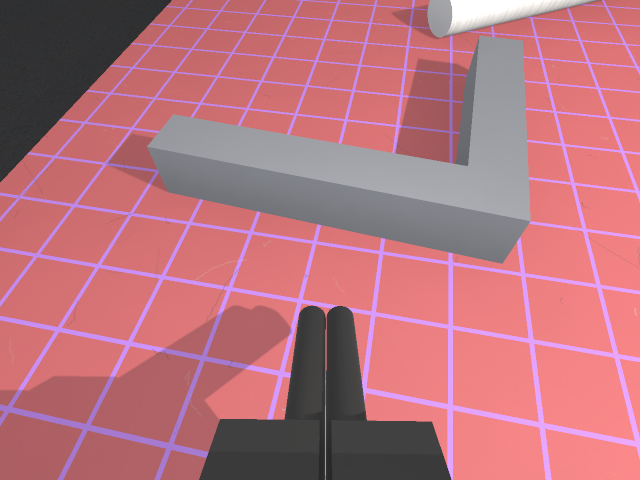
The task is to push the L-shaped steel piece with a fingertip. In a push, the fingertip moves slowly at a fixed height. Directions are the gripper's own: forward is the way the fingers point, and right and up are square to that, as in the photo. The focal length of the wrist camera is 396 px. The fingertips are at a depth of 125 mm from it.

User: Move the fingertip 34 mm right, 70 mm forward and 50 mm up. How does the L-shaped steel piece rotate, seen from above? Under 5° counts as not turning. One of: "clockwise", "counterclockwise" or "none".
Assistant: none

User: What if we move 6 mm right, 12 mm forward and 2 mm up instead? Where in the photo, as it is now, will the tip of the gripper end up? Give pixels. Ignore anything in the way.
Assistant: (342, 298)

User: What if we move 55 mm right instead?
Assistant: (503, 320)
